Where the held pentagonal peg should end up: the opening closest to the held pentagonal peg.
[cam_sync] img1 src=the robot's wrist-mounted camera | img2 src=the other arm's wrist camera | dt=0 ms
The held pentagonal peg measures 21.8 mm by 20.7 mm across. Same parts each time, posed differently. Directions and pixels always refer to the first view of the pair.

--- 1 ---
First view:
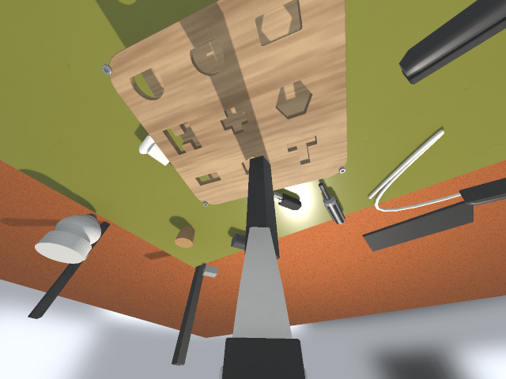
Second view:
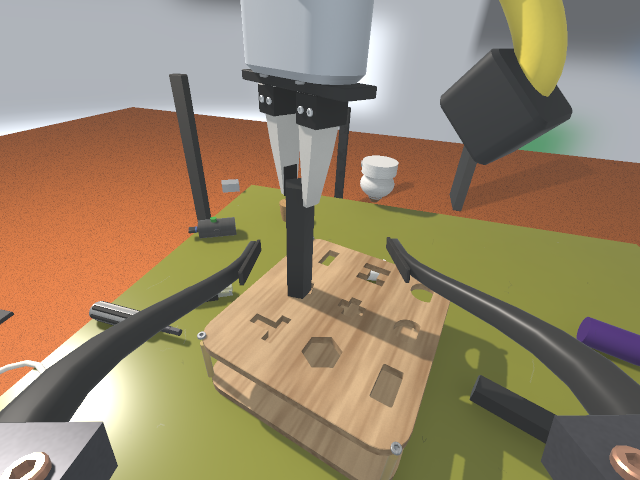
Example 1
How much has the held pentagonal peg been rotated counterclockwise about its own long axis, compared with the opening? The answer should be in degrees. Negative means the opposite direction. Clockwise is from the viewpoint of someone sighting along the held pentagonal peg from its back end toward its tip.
-19.4
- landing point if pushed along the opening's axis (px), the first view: x=259, y=164

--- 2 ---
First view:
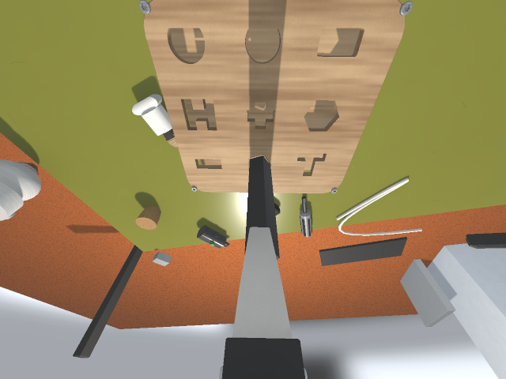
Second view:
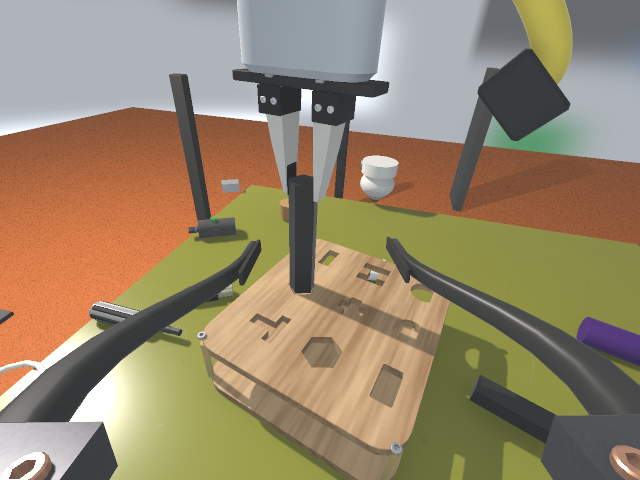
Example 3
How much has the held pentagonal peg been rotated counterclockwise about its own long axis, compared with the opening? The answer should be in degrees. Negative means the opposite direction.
0.0
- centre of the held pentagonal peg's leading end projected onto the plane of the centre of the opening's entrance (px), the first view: x=259, y=164

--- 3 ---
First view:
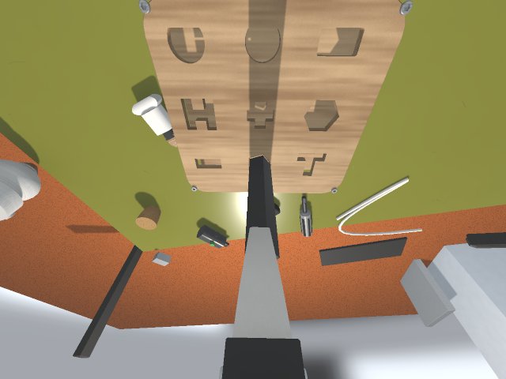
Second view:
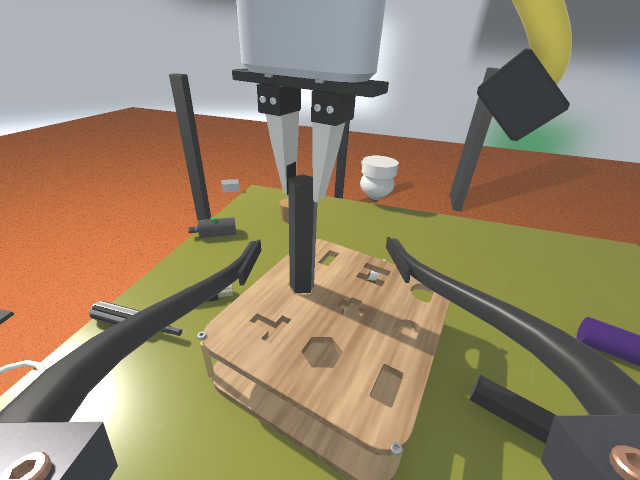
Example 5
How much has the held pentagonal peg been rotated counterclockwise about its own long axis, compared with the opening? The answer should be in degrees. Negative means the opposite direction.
0.0
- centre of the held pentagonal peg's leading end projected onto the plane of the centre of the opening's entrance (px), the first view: x=259, y=164
